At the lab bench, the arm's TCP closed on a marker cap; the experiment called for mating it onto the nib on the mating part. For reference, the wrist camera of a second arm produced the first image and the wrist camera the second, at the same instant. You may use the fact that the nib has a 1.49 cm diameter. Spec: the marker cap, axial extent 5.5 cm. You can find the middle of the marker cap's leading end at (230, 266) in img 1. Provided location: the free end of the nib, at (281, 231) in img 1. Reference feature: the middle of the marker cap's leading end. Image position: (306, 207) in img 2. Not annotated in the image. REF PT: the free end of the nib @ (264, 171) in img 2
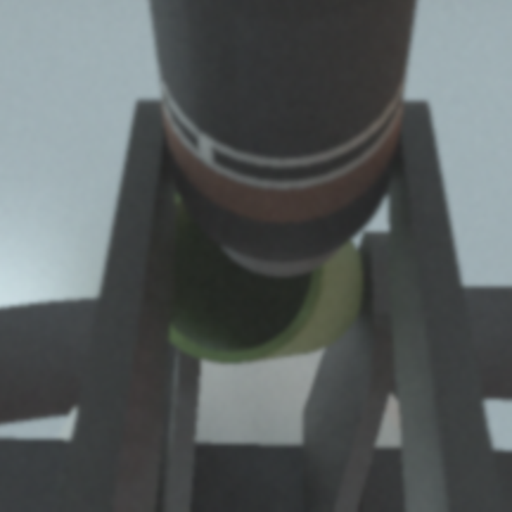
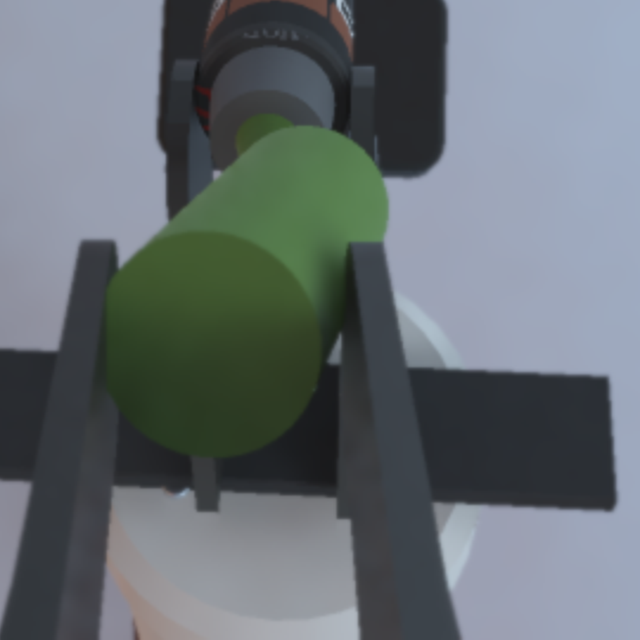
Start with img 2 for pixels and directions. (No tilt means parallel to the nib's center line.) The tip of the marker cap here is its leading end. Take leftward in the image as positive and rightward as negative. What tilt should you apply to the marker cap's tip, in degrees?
8°
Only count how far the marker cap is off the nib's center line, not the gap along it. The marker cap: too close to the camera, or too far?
Too far
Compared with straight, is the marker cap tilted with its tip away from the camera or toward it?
It's tilted with its tip away from the camera.
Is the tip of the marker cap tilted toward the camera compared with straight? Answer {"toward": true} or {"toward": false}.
{"toward": false}
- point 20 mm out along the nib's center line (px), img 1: (281, 301)
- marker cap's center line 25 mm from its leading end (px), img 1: (263, 274)
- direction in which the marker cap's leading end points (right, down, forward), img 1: [-0.13, -0.25, -0.96]
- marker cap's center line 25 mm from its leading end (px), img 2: (269, 258)
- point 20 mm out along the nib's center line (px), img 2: (253, 265)
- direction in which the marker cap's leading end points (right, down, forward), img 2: [0.19, -0.08, 0.98]
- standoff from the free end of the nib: 4.4 mm
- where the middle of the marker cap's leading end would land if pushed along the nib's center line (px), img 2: (308, 187)
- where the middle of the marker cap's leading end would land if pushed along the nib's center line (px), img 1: (229, 249)
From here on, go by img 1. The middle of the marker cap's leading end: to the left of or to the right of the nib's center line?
left
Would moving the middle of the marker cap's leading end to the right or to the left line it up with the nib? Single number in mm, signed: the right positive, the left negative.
4.9
